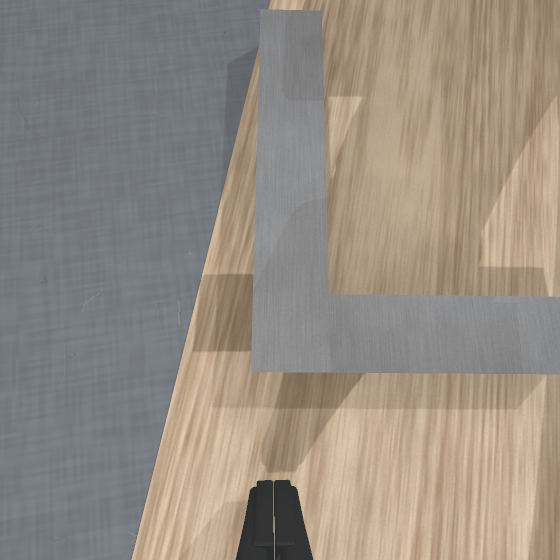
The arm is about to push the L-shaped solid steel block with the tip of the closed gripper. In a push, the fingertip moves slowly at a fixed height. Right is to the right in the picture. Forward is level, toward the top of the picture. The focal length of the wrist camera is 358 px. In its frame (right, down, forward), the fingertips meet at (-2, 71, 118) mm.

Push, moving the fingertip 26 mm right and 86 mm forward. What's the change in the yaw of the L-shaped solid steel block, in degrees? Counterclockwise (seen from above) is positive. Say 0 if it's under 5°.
0

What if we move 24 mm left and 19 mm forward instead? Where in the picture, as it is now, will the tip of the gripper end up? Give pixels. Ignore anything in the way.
(203, 433)

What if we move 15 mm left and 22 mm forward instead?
(229, 422)
